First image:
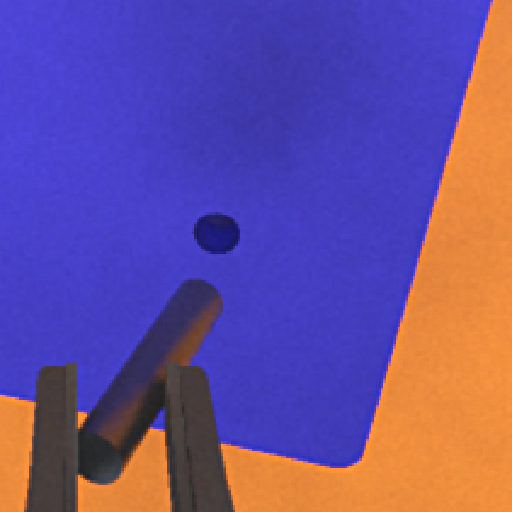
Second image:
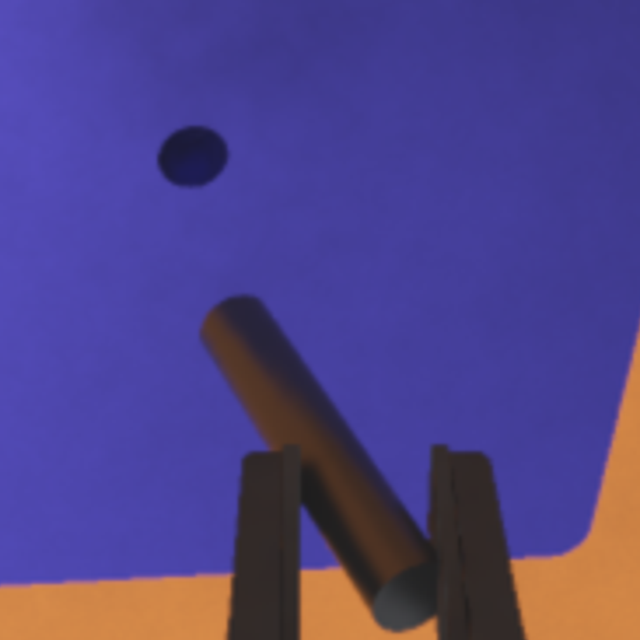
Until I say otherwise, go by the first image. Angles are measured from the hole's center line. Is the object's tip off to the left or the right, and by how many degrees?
The right, 11.9°
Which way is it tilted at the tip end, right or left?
right
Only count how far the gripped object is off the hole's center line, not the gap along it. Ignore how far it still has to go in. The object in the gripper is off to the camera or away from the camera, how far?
To the camera, 3 mm.
